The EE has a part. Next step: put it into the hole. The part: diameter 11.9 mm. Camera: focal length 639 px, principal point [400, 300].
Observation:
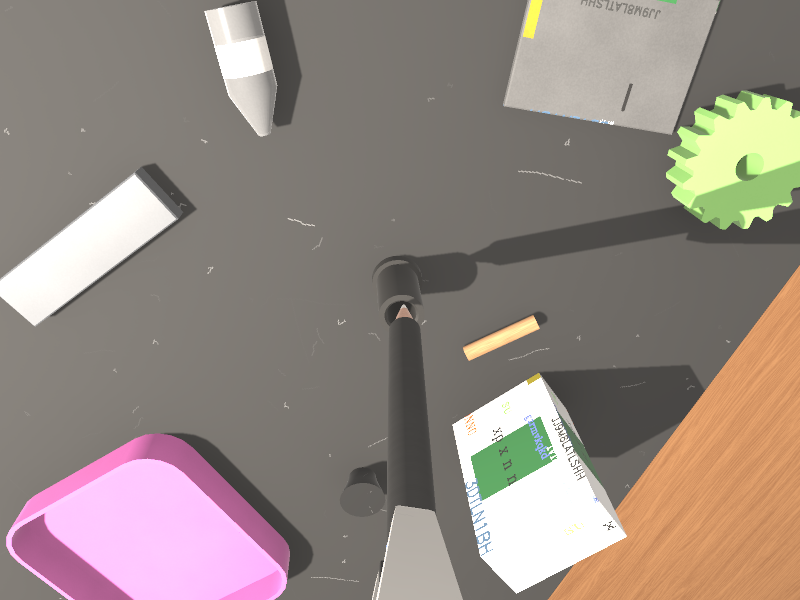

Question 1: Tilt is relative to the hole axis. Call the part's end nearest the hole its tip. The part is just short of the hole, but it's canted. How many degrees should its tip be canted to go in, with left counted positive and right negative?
+3°
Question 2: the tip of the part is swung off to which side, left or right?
right
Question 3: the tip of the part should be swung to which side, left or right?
left
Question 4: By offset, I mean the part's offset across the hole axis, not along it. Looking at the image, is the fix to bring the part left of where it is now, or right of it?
The fix is to bring it left.
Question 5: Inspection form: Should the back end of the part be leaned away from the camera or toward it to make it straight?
The back end should be leaned 3° away from the camera.
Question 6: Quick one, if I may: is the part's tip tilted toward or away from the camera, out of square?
Away
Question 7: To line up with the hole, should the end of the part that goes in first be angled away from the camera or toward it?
toward
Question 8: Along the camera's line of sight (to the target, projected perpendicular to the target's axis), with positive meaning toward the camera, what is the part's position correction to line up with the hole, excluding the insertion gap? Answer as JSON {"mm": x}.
{"mm": -6}
